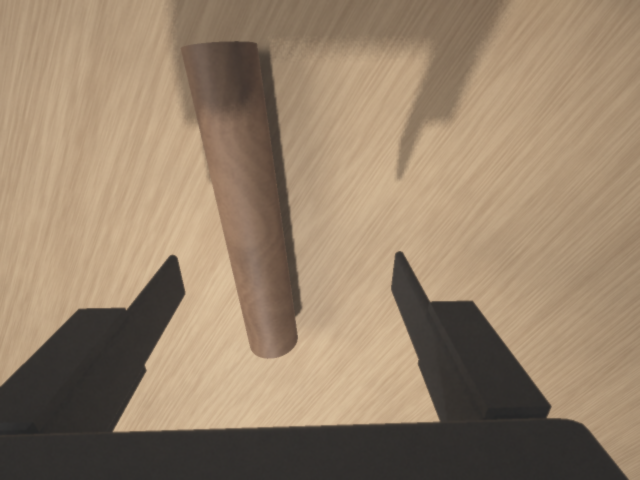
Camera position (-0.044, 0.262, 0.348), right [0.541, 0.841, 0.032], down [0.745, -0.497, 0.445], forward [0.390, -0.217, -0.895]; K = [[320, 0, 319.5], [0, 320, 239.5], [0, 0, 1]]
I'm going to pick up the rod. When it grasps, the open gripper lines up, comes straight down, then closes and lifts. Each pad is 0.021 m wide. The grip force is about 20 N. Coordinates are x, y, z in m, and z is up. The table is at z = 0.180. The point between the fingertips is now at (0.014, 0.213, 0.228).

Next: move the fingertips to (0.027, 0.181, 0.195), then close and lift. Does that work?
Yes.

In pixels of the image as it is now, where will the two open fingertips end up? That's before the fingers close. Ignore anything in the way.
(178, 285) and (340, 282)

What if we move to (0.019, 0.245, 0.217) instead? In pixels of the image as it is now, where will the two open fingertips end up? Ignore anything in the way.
(252, 235) and (453, 232)

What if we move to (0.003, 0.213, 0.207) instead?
(181, 234) and (371, 231)

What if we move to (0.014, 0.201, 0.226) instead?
(165, 285) and (368, 281)

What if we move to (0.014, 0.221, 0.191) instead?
(218, 230) and (389, 227)

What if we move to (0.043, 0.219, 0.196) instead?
(248, 275) and (411, 272)

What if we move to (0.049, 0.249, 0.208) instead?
(298, 269) and (475, 265)
